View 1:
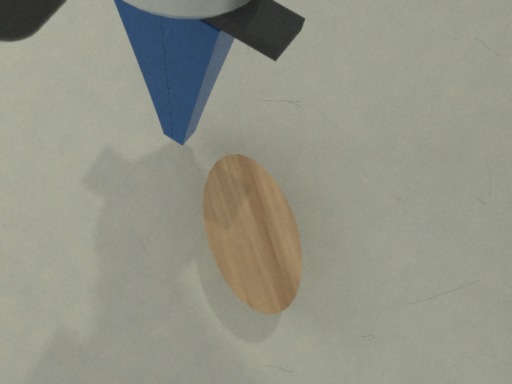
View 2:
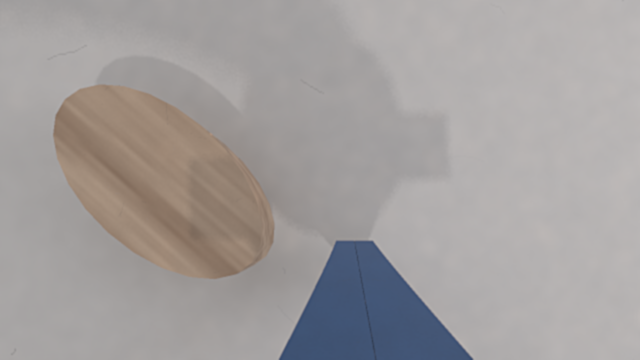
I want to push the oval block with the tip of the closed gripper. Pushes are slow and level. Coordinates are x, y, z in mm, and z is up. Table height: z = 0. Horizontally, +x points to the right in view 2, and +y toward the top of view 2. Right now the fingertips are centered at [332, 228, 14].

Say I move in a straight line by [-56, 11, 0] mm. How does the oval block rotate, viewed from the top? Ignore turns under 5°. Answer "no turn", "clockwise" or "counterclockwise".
clockwise
